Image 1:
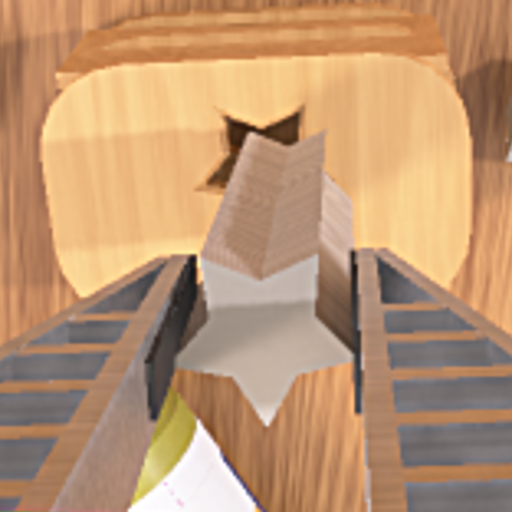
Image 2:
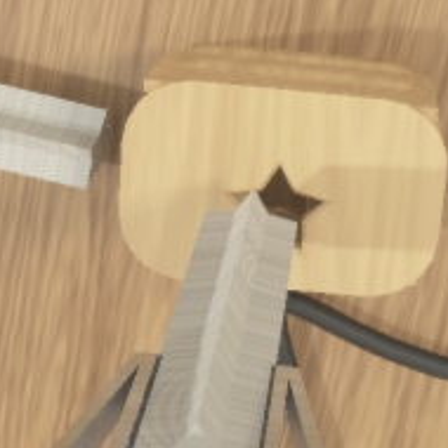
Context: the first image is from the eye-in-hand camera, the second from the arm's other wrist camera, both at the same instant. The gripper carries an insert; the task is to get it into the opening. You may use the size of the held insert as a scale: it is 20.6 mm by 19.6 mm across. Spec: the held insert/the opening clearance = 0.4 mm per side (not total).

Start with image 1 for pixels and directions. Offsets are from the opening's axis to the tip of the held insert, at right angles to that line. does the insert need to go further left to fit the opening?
yes
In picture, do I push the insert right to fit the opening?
No
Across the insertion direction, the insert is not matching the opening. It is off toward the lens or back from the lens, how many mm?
Toward the lens, 1 mm.
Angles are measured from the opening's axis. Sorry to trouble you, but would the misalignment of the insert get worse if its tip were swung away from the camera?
Yes
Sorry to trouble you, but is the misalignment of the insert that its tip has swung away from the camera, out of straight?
Yes
